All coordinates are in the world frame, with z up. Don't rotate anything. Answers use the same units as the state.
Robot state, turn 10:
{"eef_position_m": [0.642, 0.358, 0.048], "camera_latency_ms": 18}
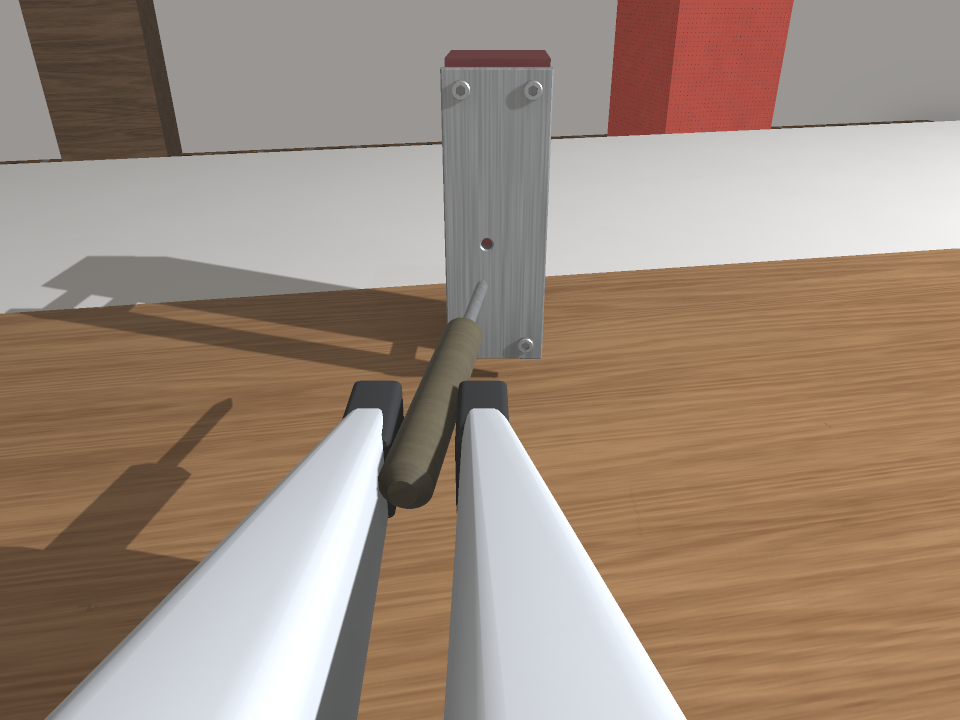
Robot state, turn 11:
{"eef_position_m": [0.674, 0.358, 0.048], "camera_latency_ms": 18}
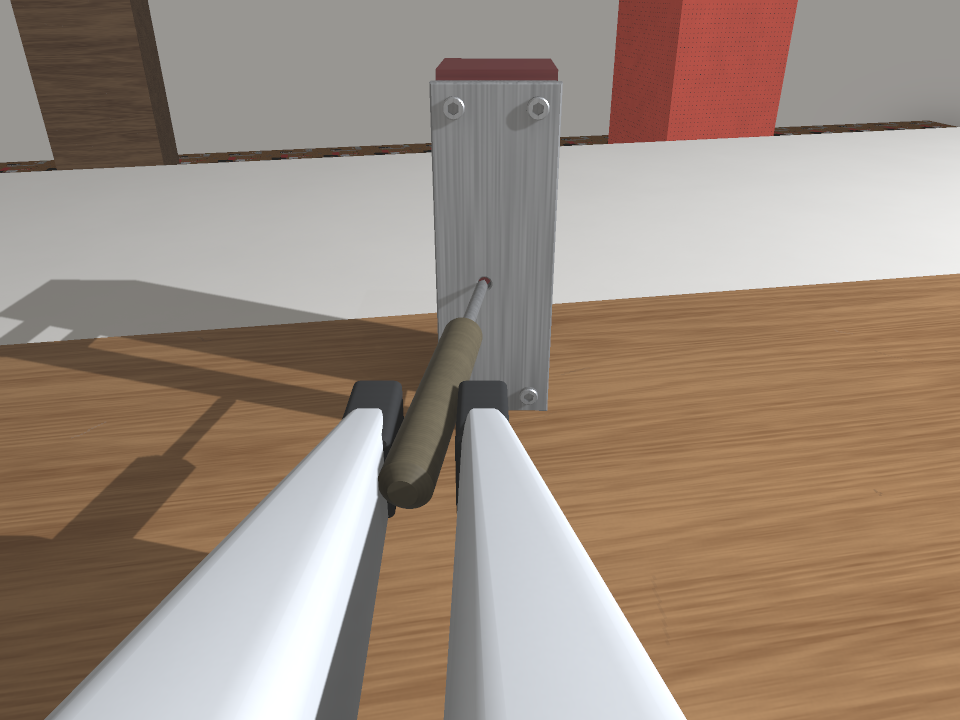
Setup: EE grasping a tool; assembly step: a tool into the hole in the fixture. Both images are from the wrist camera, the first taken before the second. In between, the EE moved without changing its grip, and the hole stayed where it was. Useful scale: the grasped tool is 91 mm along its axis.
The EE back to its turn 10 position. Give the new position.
[0.642, 0.358, 0.048]
